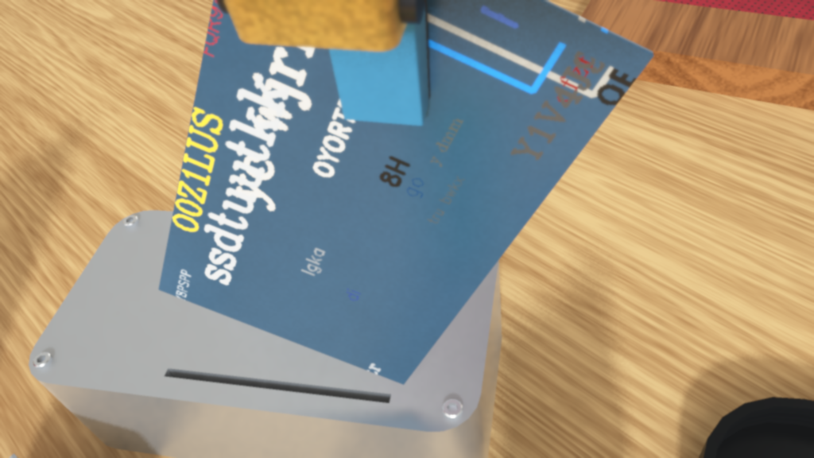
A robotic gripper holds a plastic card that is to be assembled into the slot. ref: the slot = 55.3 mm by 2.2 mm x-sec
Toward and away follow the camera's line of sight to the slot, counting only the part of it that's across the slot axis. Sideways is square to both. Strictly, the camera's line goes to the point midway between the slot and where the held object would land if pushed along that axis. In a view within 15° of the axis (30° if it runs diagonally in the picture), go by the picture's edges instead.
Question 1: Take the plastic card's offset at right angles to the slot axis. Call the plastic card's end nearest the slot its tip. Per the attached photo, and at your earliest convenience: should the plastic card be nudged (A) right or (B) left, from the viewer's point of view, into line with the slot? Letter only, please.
B
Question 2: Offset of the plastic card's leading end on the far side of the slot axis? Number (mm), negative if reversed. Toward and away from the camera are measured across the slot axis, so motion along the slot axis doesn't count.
-4.0
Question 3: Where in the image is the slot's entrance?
(273, 385)
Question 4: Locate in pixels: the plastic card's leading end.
(284, 337)
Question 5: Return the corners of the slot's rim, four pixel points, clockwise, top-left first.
(168, 368), (390, 394), (388, 403), (164, 376)
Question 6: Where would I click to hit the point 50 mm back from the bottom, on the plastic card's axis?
(361, 169)
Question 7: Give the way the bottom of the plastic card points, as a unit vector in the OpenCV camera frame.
[-0.36, 0.63, 0.68]
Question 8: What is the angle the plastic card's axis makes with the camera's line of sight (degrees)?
34.2°
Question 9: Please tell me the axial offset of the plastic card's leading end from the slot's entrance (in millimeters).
19.0 mm
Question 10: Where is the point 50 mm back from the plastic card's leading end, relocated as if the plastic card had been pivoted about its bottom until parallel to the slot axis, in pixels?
(198, 154)
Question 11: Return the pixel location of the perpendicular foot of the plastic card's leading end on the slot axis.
(248, 339)
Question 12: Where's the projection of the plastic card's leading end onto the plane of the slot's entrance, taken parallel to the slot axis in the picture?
(306, 383)
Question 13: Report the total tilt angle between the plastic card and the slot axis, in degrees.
28.6°
